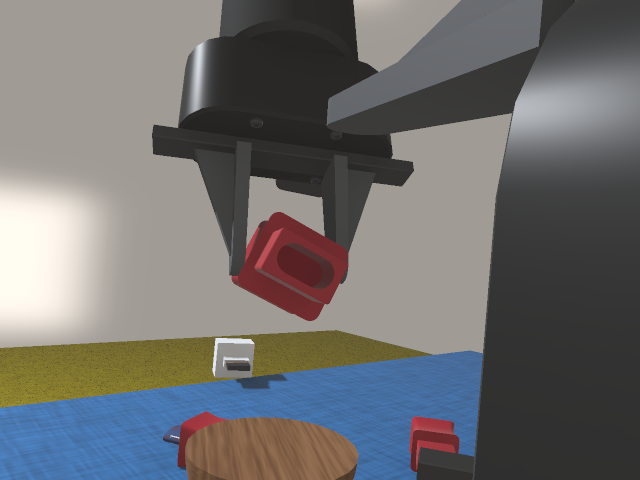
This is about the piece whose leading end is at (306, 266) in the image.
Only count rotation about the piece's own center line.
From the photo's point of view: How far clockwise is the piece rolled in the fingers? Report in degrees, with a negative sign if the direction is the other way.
24

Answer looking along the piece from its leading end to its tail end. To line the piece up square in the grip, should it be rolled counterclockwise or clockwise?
counterclockwise

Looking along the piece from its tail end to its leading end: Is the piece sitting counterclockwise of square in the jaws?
yes

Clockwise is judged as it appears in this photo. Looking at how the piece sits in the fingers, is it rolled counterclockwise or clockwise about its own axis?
clockwise
